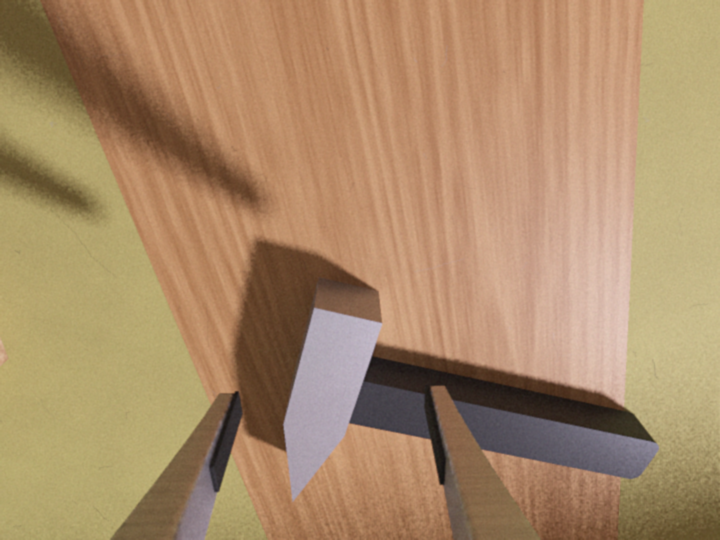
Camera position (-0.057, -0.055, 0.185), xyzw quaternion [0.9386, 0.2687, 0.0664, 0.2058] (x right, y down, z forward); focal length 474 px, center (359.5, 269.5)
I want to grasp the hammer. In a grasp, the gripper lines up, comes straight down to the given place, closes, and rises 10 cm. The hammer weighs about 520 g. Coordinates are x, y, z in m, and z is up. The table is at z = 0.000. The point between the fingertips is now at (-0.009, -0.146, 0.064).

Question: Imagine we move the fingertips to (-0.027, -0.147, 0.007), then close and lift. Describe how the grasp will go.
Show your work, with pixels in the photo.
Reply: Open fingertips: (229, 296) and (369, 291)
Their height above the table: 0.007 m
Way in: a finger hits the hammer at (373, 325).
Answer: A finger hits the hammer on the way in.

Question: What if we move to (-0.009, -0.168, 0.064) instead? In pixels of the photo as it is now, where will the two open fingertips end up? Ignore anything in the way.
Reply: (211, 447) and (385, 441)

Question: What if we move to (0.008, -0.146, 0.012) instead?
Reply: (303, 336) and (440, 332)

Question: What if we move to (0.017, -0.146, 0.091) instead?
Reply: (302, 503) and (511, 496)

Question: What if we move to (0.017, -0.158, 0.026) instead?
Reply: (302, 386) and (444, 382)

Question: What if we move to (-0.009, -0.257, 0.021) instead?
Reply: (158, 496) and (279, 492)

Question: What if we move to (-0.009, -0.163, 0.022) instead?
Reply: (244, 361) and (386, 356)

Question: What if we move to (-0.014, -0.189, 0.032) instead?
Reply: (200, 414) and (342, 409)

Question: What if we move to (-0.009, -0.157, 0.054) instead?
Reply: (232, 403) and (401, 398)
